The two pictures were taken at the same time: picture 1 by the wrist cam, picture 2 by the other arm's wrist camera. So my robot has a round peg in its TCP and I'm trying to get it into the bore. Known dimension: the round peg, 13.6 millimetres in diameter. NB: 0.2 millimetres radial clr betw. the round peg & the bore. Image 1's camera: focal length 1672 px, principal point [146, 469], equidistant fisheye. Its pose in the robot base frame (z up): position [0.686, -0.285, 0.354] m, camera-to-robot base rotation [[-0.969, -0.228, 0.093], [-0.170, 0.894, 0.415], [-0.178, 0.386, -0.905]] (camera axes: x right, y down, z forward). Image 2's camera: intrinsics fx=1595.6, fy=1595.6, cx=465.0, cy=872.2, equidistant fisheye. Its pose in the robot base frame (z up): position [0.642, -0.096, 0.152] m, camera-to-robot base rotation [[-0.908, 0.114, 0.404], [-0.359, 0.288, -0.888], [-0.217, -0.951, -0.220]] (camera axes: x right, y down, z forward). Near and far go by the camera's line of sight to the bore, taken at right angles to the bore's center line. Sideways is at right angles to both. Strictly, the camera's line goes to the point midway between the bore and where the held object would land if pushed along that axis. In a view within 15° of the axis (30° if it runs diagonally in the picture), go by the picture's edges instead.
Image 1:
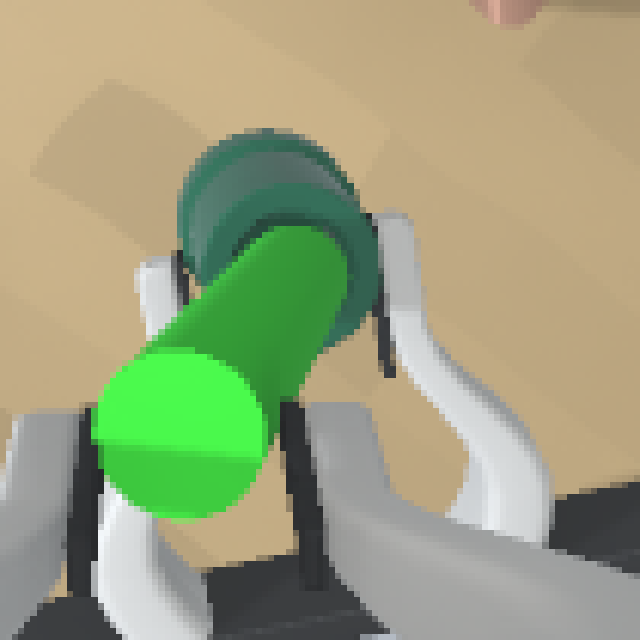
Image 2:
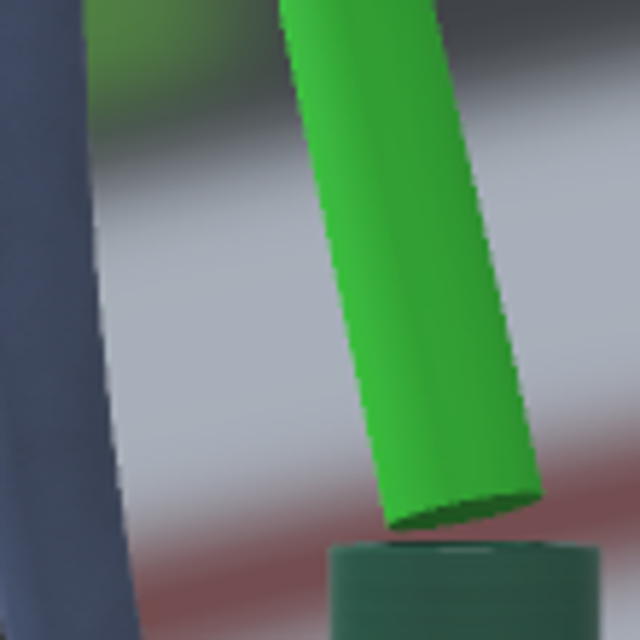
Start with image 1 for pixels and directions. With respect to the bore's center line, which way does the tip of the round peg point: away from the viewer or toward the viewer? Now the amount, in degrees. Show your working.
Tip at [295, 277]
50 mm back along its center line: [241, 351]
If it were straight, that would be at [357, 406]
The difference has a component of 94.8 px toward the viewer
At about 9.68 px/mm, that's 94.8 / 9.68 = 9.8 mm
Its tail end leans asin(9.8 / 50) = 11° that way, so its tip points away from the viewer
Answer: 11 degrees away
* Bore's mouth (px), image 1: [292, 272]
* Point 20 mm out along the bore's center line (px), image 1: [313, 315]
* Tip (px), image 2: [465, 512]
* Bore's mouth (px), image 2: [465, 543]
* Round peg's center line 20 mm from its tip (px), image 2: [418, 291]
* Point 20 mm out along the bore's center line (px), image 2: [465, 310]
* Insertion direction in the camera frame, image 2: [0.00, 0.97, 0.24]
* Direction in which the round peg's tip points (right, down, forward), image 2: [0.20, 0.98, 0.08]
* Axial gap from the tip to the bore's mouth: 2.7 mm
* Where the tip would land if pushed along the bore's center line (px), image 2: [465, 543]
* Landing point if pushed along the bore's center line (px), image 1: [292, 272]
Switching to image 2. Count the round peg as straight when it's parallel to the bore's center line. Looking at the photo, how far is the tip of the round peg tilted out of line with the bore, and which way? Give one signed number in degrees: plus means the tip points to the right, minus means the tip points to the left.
12°
